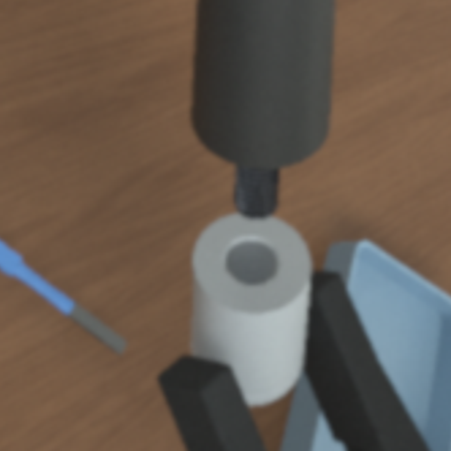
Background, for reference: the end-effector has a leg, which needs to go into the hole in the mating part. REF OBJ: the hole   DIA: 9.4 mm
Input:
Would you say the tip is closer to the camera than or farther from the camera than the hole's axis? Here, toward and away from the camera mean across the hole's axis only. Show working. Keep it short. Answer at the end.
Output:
Tip at [255, 203], hole at [251, 260]
Gap along the axis ≈ 11.1 mm
Pushed straight in, it lands at [253, 248]
Its miss has a component of 11.2 px farther from the camera
Scale that way ≈ 4.7 px/mm
Offset = 11.2 / 4.7 = 2.4 mm
Answer: Farther
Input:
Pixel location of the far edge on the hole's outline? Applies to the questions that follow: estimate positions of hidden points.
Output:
[252, 238]
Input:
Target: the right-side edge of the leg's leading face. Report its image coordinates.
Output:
[277, 205]
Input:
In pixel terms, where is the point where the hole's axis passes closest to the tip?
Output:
[254, 214]
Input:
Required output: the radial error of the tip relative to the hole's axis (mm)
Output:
2.4 mm
